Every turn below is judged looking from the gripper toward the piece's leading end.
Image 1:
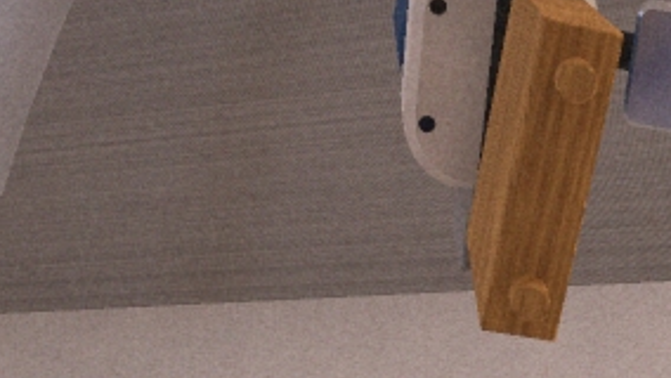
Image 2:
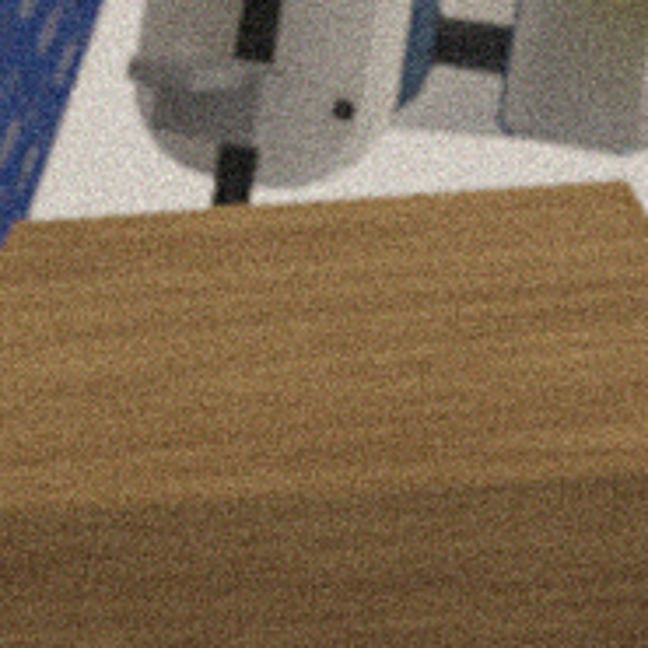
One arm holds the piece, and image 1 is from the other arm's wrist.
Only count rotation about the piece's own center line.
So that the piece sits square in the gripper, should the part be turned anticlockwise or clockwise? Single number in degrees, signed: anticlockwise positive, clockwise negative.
-5
